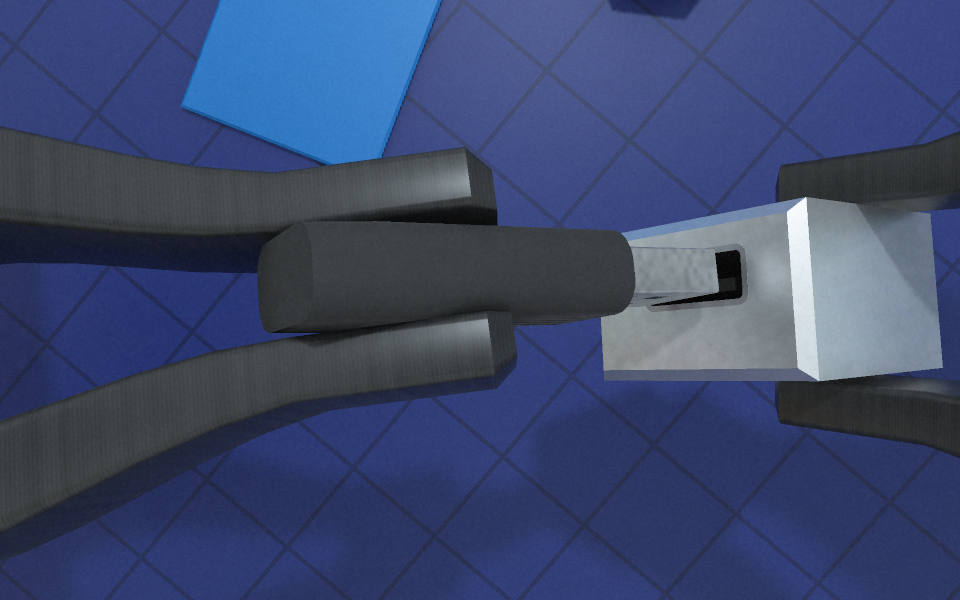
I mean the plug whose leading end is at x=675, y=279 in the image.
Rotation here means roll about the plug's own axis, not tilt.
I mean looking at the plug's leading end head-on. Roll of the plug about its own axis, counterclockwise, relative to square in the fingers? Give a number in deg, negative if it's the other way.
5
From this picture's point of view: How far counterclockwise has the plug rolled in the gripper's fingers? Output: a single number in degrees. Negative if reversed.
-5
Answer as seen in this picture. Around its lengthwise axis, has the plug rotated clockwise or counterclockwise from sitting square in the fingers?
clockwise
